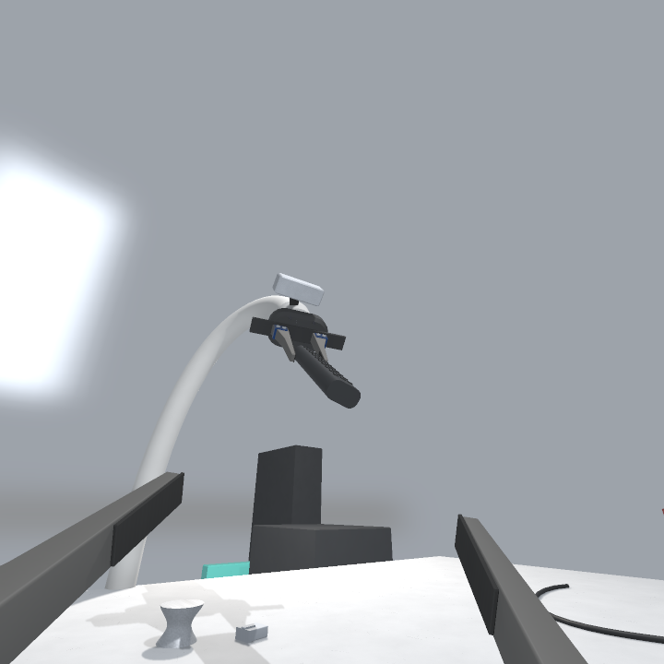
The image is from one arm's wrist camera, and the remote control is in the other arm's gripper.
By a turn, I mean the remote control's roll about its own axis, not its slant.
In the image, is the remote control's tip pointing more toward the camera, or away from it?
Toward
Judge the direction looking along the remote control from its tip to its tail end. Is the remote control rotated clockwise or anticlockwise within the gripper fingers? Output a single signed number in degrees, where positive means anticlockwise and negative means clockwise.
-18
